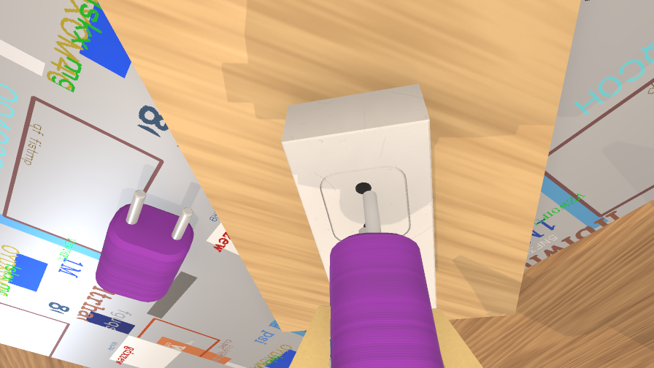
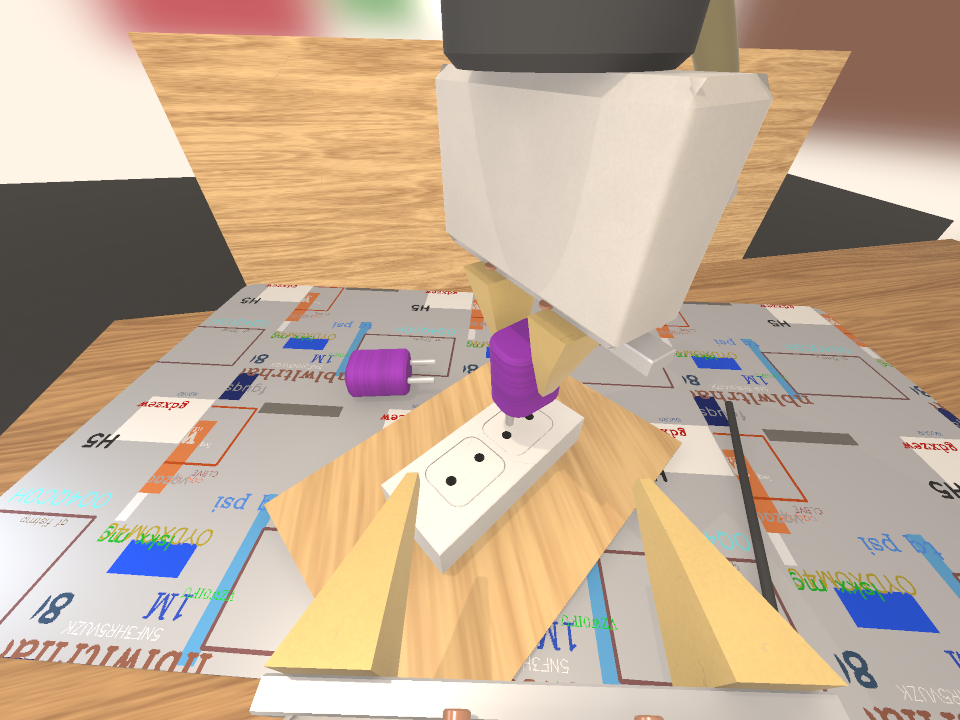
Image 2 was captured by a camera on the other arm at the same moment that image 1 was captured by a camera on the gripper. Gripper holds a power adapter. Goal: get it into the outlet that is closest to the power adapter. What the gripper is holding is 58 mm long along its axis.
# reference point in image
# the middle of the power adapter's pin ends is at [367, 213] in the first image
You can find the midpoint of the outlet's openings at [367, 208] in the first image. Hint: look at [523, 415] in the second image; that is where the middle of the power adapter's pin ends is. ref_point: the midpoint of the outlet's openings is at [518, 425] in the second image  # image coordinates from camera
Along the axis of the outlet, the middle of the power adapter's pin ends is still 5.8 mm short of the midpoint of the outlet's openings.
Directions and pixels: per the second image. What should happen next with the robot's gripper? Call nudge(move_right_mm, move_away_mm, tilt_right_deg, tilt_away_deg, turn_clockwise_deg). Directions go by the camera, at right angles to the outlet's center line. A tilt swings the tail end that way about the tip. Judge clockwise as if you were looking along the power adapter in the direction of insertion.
nudge(-2.2, -2.9, 3, 6, -12)

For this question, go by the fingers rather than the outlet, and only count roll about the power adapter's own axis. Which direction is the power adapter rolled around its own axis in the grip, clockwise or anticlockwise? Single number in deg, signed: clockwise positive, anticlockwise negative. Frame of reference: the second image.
0.1
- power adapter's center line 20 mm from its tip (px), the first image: [372, 266]
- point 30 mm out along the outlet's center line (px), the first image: [372, 281]
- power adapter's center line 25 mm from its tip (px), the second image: [525, 386]
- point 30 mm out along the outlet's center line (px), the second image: [523, 387]
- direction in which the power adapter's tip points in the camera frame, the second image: [0.05, 0.69, 0.72]
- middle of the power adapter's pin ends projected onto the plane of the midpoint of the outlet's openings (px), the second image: [522, 422]
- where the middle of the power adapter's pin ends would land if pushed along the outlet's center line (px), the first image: [366, 200]

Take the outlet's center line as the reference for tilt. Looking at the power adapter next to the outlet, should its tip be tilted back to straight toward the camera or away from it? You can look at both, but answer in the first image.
Its tip should be tilted back away from the camera.

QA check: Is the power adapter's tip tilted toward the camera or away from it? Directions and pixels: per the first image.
The tip is tilted 6.0° toward the camera.
